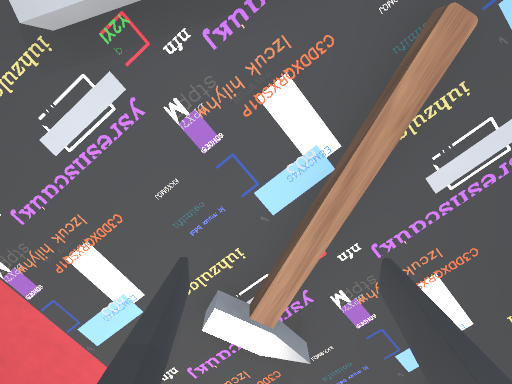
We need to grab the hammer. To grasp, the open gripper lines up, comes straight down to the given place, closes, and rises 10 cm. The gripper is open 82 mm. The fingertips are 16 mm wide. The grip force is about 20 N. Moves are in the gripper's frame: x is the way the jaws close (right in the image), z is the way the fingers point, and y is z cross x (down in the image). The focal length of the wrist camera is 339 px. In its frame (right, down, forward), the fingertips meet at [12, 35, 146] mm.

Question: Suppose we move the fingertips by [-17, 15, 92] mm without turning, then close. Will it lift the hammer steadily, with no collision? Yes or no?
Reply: No

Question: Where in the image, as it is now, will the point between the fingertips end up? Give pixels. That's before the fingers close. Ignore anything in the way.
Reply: [249, 219]

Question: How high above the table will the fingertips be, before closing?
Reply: 5 mm
